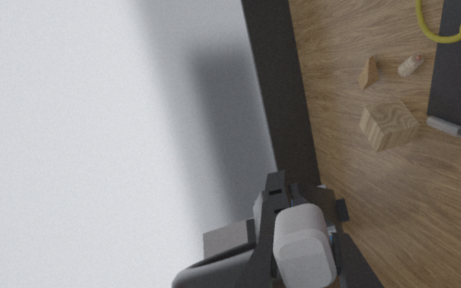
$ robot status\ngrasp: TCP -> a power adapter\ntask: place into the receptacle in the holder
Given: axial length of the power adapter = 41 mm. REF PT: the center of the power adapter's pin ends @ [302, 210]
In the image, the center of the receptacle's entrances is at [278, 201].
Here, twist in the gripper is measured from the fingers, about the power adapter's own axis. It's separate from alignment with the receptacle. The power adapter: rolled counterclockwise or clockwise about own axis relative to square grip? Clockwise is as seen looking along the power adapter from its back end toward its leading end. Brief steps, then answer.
Across its leading end, its midline runs from [296, 212] to [308, 209]
Square in the fingers, that would run from [295, 210] to [308, 210]
So it's rolled about 15° counterclockwise
So: Counterclockwise
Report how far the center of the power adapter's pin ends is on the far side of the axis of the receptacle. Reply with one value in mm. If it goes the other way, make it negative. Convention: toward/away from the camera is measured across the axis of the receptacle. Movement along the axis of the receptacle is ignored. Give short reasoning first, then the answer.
Leading end at [302, 210], receptacle at [278, 201]
Gap along the axis ≈ 28.4 mm
Pushed straight in, it lands at [300, 186]
Its miss has a component of 15.3 px to the near side
Scale that way ≈ 1.52 px/mm
Offset = 15.3 / 1.52 = 10.1 mm
So: -10.1
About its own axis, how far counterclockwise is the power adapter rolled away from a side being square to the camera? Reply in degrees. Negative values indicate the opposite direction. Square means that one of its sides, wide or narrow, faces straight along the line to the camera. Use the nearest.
12
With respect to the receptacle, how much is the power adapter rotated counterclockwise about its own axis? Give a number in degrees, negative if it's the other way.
3
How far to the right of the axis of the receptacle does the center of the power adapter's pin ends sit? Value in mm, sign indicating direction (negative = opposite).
13.2
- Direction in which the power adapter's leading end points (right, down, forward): [-0.06, -0.26, 0.96]
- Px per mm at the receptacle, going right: 1.7
